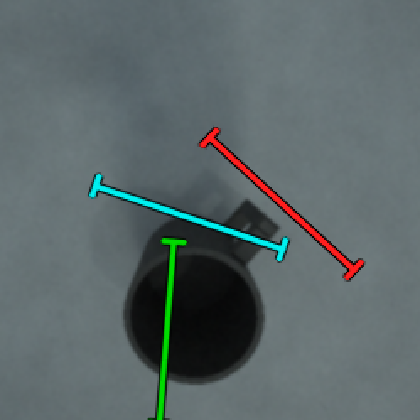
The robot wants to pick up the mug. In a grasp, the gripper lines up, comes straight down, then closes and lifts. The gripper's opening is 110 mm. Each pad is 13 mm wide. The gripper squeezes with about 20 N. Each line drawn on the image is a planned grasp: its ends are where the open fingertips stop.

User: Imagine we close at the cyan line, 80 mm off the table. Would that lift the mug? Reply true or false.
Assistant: true
